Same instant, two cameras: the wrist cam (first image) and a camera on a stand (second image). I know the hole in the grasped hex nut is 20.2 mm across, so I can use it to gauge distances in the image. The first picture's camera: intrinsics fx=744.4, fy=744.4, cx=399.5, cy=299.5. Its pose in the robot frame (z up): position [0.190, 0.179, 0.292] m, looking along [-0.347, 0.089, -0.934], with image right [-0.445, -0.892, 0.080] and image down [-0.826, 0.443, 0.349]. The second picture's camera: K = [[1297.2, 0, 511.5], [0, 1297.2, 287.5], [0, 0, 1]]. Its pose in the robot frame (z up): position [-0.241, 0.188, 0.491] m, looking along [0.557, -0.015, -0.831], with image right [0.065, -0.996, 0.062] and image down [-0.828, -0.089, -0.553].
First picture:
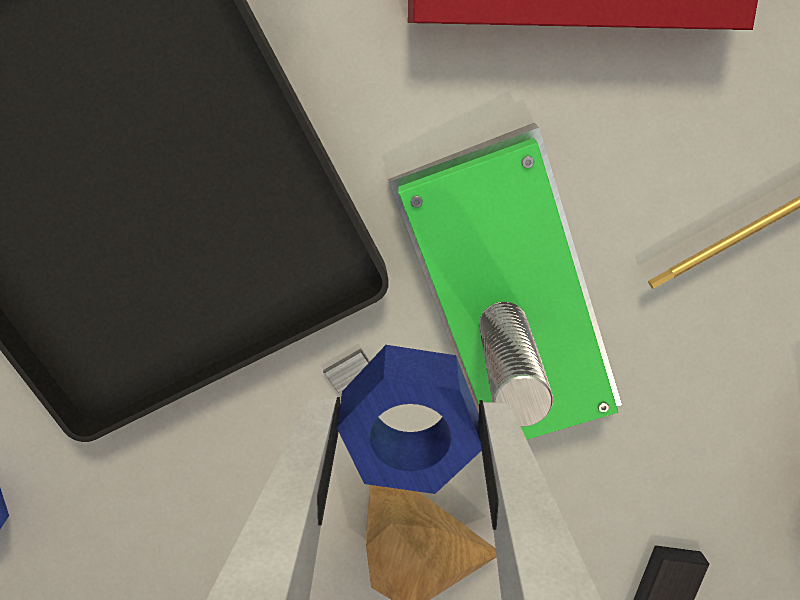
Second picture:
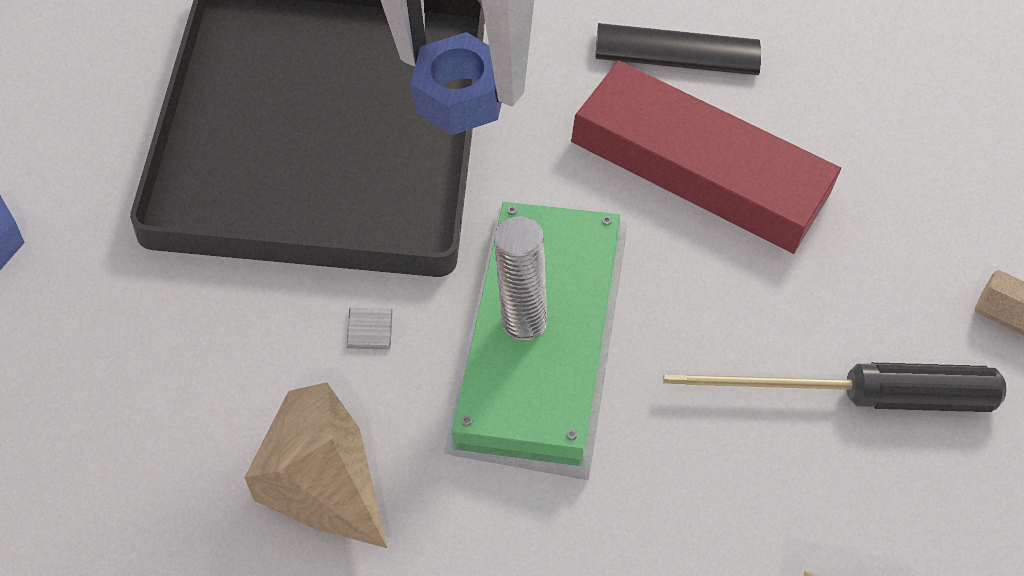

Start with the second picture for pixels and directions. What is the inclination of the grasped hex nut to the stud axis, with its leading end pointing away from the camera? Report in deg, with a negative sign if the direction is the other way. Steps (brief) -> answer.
Leading end at [461, 98]
10 mm back along its center line: [458, 80]
If it were straight, that would be at [459, 80]
The difference has a component of 0.8 px toward the camera
At about 1.92 px/mm, that's 0.8 / 1.92 = 0.4 mm
Its back end leans asin(0.4 / 10) = 2° that way, so its leading end points away from the camera
Answer: 2
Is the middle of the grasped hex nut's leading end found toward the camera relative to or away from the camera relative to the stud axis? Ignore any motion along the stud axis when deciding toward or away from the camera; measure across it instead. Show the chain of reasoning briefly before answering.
The second picture: leading end at [461, 98], stud at [518, 234]
The first picture: leading end at [410, 400], stud at [523, 402]
Let g be the gap along the axis, d the offset away from the second picture's camera, and s the offset to the right in the second picture
s ≈ -17.2 mm
In the second picture it looks 54.1 mm out along the axis: 0.6 g + 0.8 d + 0.02 s = 54.1
In the first picture it looks -7.2 mm out along the axis: 0.52 g - 0.81 d - 0.28 s = -7.2
Solving: g = 38.2 mm, d = 39.4 mm
Answer: away
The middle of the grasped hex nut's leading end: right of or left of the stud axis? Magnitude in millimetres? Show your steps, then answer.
Leading end at [461, 98], stud at [518, 234]
Gap along the axis ≈ 38.2 mm
Pushed straight on, it lands at [468, 162]
Its miss has a component of 42.9 px left
Scale that way ≈ 2.49 px/mm
Offset = 42.9 / 2.49 = 17.2 mm
Answer: 17.2 mm left
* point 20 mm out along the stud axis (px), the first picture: [531, 436]
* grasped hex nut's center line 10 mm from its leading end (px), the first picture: [410, 422]
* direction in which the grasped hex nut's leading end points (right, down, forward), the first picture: [0.01, -0.43, 0.90]
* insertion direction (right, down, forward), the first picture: [0.02, -0.39, 0.92]
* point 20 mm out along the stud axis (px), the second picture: [516, 203]
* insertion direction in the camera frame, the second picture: [0.05, 0.57, 0.82]
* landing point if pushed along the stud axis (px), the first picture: [411, 339]
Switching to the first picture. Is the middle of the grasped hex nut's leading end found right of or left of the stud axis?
left
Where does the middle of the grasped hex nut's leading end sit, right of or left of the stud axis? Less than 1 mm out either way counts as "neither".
left
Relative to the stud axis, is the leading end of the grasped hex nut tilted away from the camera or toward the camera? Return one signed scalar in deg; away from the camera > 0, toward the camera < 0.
-3
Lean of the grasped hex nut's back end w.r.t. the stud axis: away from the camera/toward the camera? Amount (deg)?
3° away
